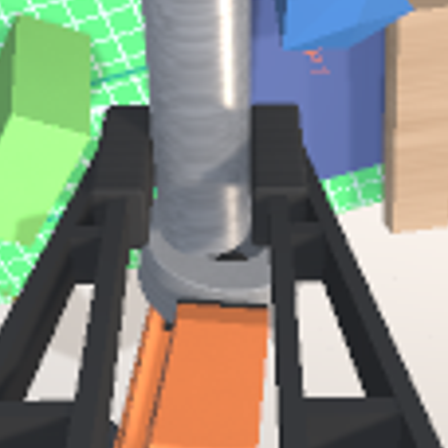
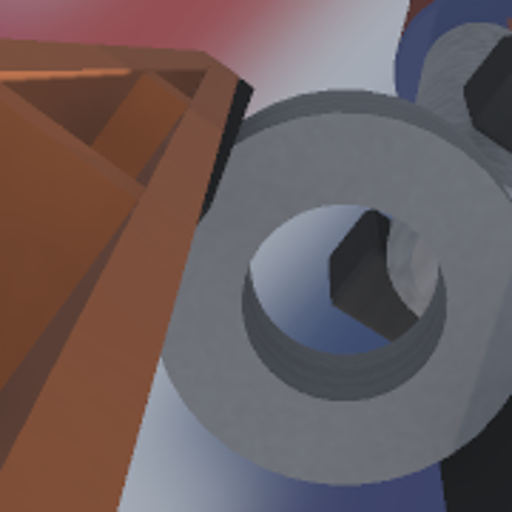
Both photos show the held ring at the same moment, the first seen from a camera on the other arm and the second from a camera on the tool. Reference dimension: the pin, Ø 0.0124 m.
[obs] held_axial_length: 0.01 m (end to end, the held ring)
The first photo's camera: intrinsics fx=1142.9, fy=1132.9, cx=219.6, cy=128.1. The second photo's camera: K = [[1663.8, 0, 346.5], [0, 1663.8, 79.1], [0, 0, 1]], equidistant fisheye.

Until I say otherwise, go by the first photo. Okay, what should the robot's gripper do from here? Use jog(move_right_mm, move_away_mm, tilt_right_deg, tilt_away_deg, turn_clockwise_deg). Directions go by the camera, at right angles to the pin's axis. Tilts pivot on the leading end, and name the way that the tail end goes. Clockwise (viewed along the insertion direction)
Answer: jog(-3.1, -8.3, 8, 0, 0)
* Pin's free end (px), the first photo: (205, 233)
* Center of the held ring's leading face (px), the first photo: (226, 229)
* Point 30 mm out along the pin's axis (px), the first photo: (211, 370)
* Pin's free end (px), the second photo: (468, 265)
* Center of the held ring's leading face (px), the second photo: (344, 264)
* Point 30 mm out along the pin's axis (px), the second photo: (455, 448)
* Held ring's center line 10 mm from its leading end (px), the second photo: (344, 304)
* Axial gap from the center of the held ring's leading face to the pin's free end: 7.7 mm
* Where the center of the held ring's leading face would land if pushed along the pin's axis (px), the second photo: (354, 228)
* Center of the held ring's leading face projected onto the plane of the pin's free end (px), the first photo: (225, 191)

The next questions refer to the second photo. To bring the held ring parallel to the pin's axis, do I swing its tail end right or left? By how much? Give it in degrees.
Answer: Left, 4°

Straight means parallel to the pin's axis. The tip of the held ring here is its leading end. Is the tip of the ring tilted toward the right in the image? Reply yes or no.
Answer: no
